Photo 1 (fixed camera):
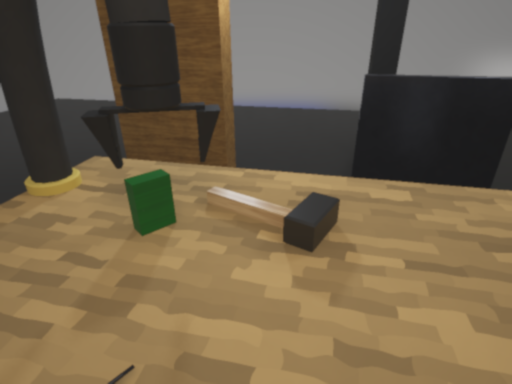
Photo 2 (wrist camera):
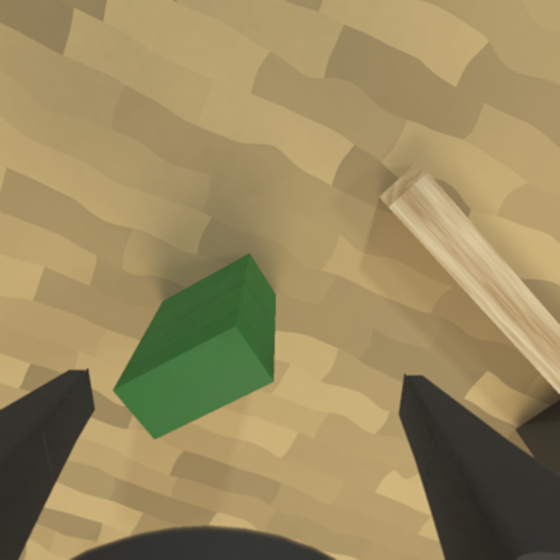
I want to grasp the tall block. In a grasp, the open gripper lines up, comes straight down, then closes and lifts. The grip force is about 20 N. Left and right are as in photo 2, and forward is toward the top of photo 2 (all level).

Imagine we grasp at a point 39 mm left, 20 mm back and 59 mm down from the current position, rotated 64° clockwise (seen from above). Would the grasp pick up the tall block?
Yes.
